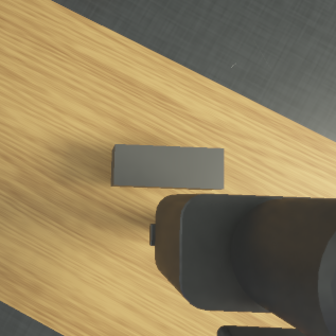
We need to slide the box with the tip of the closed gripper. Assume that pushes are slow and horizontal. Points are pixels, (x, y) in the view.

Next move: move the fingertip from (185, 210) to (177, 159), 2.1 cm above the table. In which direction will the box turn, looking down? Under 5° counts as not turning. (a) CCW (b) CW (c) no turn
a
